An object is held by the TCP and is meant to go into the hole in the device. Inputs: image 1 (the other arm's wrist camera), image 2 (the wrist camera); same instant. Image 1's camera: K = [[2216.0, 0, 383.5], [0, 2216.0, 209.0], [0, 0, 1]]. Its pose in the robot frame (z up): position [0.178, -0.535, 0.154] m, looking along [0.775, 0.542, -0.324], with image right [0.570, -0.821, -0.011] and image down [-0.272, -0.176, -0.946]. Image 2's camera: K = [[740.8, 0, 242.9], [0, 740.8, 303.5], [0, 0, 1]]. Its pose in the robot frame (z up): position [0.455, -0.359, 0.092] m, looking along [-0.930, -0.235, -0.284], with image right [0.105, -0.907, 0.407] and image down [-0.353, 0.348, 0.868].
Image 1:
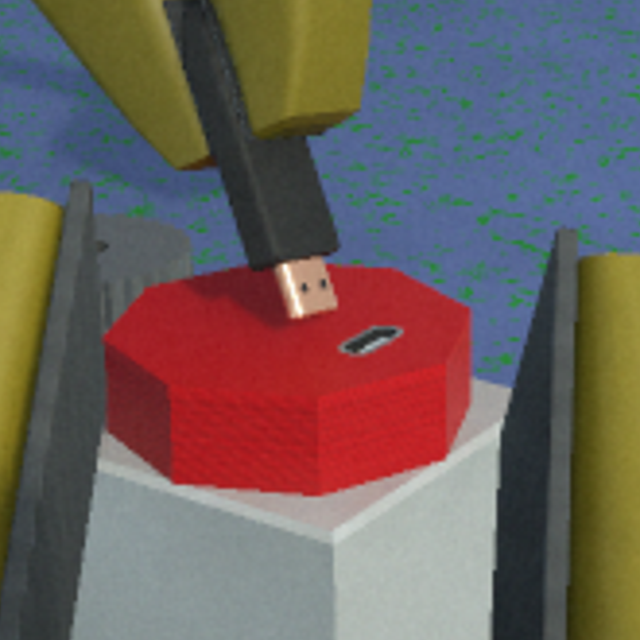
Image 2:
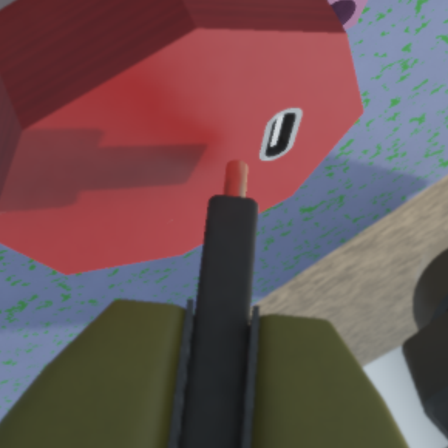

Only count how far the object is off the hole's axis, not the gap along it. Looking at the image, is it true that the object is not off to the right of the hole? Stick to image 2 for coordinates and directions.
Yes

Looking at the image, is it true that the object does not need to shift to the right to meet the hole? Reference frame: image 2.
No

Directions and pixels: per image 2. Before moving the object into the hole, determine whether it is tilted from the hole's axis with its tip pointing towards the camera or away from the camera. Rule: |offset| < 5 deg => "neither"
Away

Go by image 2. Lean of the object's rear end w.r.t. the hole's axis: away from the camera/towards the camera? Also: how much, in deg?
21.1 deg towards

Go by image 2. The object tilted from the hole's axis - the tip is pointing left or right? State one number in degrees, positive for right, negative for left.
23.0

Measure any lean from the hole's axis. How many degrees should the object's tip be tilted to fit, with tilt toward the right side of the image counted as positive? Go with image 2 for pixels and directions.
-23.0°
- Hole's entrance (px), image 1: (370, 340)
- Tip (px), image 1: (314, 315)
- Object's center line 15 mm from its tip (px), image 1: (277, 199)
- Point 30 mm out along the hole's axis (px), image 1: (367, 103)
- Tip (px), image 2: (235, 182)
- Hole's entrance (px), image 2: (280, 135)
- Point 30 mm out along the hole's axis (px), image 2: (400, 364)
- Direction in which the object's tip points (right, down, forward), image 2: [0.07, -0.85, 0.52]
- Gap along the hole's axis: 2.7 mm
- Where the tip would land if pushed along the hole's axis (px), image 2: (226, 164)
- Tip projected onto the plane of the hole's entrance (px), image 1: (314, 335)
